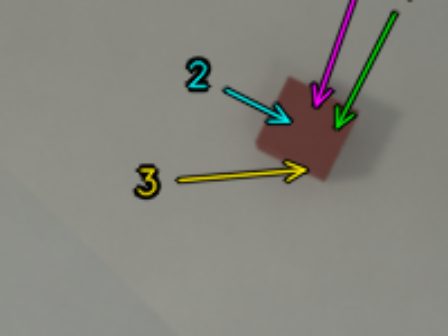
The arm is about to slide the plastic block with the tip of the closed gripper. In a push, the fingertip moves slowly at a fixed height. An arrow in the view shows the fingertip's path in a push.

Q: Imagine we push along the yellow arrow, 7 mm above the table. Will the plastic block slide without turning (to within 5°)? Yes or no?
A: No
